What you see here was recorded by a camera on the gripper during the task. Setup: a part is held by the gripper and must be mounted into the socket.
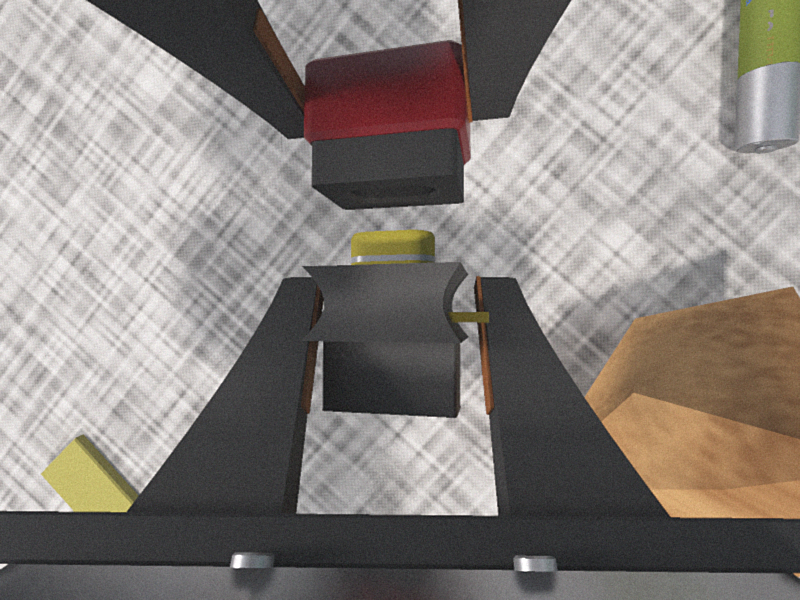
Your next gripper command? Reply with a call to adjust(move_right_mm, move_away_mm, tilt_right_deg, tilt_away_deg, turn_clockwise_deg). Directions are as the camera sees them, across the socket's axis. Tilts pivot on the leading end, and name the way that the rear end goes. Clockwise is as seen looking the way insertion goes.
adjust(-0.1, 0.0, 0, 0, 0)
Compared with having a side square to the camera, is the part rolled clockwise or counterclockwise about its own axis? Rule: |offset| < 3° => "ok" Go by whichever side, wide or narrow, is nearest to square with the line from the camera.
counterclockwise
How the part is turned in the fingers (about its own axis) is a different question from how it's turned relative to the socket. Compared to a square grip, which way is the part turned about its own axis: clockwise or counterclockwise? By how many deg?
counterclockwise, 11.5°
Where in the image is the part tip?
(392, 234)
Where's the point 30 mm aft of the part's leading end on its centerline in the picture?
(392, 385)
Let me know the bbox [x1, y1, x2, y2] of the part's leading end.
[353, 229, 432, 239]
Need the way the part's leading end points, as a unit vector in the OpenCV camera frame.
[0.00, -1.00, 0.05]
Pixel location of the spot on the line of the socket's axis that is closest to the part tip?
(392, 234)
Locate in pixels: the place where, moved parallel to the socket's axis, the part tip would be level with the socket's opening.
(392, 194)
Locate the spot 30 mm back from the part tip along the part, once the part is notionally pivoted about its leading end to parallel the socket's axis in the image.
(392, 385)
